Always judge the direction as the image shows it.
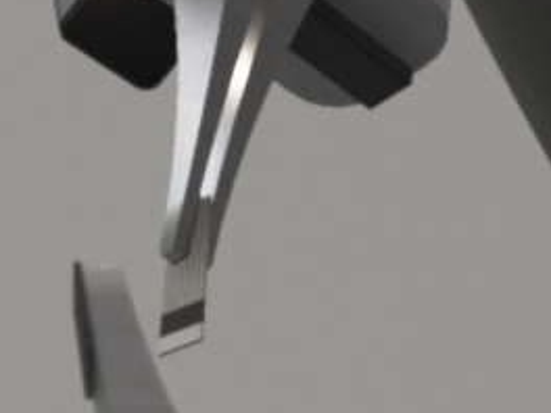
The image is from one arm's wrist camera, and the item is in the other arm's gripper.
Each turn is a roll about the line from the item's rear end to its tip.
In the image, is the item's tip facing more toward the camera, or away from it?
toward
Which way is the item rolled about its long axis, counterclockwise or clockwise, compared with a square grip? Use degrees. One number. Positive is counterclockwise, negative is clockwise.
-16
